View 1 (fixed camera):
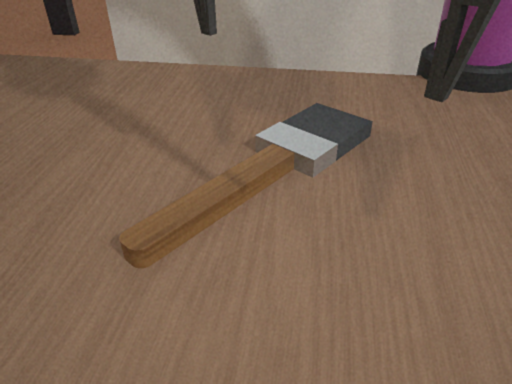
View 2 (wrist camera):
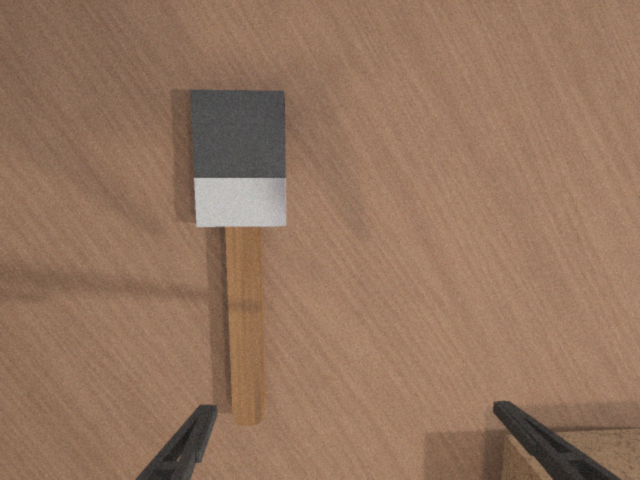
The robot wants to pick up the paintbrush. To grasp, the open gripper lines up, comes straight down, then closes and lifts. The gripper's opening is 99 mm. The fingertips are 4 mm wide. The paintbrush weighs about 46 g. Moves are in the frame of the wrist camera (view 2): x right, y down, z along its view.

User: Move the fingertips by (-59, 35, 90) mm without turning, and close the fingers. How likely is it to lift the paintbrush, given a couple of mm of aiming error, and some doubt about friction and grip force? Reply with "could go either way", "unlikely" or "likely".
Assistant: likely

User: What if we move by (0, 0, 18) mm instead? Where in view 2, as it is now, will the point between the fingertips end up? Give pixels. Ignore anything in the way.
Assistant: (353, 388)

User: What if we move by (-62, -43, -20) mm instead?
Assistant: (161, 295)

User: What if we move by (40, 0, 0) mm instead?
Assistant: (471, 408)
